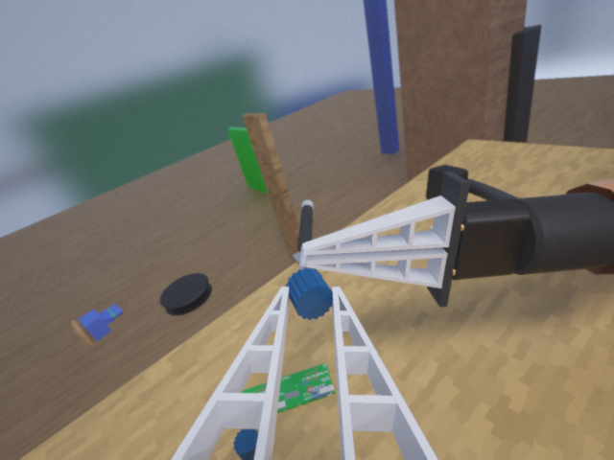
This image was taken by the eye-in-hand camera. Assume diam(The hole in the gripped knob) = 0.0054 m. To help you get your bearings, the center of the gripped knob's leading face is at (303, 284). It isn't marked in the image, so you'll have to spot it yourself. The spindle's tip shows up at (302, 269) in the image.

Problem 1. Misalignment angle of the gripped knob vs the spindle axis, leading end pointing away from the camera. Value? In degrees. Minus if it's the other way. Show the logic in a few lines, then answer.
Leading end at (303, 284)
10 mm back along its center line: (309, 294)
If it were straight, that would be at (303, 294)
The difference has a component of 0.5 px toward the camera
At about 1.43 px/mm, that's 0.5 / 1.43 = 0.3 mm
Its back end leans asin(0.3 / 10) = 2° that way, so its leading end points away from the camera
Answer: 2

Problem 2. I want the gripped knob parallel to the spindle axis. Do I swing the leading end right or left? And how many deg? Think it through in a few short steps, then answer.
Leading end at (303, 284)
10 mm back along its center line: (309, 294)
If it were straight, that would be at (303, 294)
The difference has a component of 6.7 px right
At about 1.79 px/mm, that's 6.7 / 1.79 = 3.7 mm
Its back end leans asin(3.7 / 10) = 22° that way, so its leading end points left
Answer: Right, 22°
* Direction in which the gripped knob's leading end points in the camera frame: [-0.35, -0.41, 0.84]
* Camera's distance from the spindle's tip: 20.1 cm
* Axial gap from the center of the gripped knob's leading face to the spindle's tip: 14.6 mm
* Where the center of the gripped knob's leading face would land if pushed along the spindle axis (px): (304, 270)
